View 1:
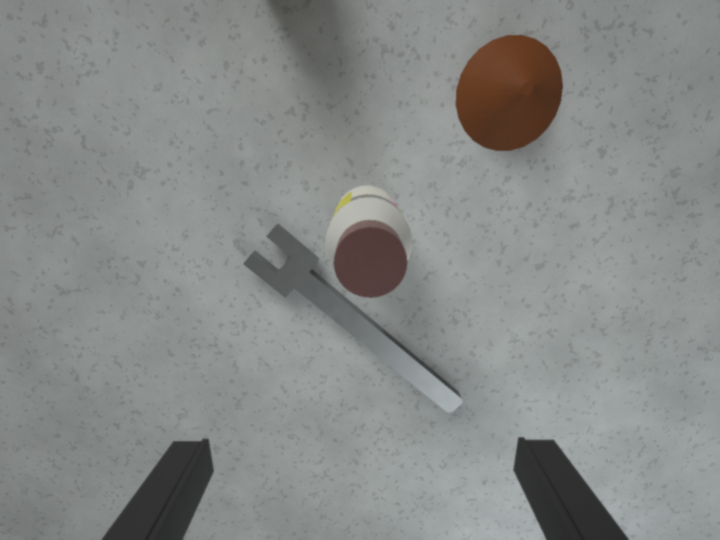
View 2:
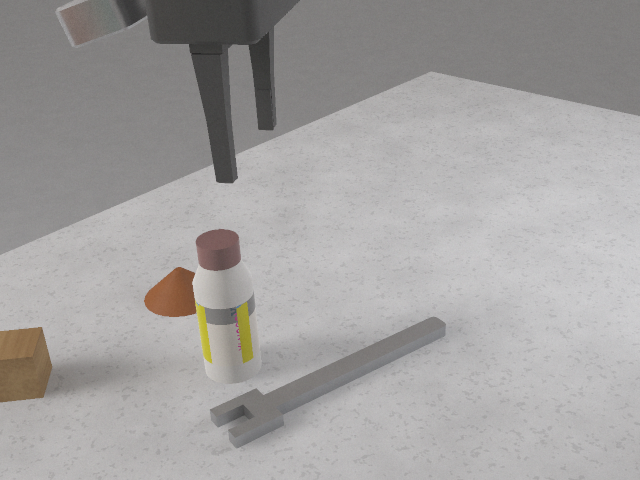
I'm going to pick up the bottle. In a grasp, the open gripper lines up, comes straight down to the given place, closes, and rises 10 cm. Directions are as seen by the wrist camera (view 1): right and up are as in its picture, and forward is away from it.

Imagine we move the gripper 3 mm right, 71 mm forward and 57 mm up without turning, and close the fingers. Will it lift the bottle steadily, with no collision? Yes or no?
Yes

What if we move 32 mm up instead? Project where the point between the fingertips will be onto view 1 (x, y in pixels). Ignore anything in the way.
(363, 319)

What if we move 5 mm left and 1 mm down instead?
(343, 458)

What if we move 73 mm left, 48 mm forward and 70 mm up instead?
(163, 199)

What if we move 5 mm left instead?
(344, 453)

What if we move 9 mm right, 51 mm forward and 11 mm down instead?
(386, 415)

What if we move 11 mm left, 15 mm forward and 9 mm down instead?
(325, 459)

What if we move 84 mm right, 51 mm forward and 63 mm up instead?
(583, 220)
